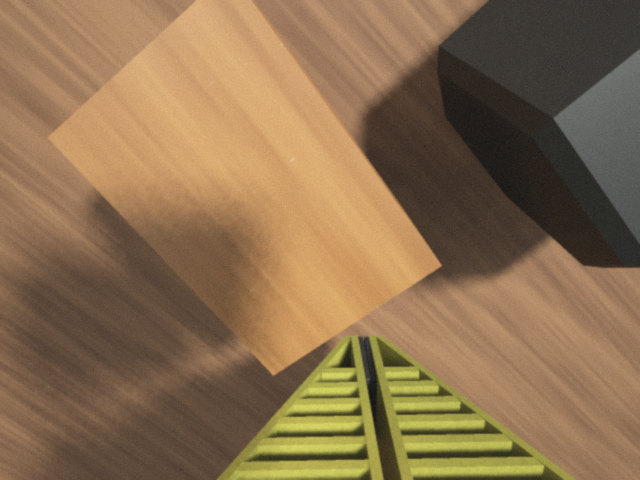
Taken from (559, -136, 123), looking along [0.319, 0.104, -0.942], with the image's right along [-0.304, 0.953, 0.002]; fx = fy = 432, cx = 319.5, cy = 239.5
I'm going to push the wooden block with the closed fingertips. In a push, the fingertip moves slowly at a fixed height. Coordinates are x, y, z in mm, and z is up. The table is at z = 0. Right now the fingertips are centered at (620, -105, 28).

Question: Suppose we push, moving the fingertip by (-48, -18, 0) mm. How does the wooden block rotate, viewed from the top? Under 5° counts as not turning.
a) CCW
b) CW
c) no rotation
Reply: a

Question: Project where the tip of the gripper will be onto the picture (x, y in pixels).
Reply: (361, 166)

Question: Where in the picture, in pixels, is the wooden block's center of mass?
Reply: (269, 177)
